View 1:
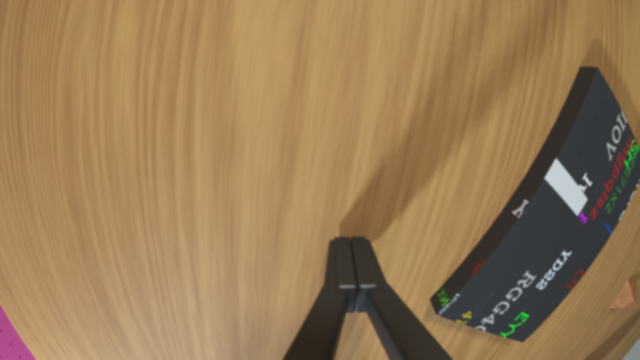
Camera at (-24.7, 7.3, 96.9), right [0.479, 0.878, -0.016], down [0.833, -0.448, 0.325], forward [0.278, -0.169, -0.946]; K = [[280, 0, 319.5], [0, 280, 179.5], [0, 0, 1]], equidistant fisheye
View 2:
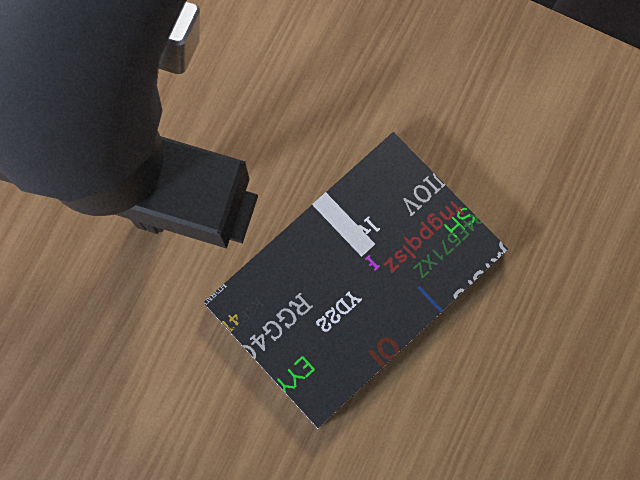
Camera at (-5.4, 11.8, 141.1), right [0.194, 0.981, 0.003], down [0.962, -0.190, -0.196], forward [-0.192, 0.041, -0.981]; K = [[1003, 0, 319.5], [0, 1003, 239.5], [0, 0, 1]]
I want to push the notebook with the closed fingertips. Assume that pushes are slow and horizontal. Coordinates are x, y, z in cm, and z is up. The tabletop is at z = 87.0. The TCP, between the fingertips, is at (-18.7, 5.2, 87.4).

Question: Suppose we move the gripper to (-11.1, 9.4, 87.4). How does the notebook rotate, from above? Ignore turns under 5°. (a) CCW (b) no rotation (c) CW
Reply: a
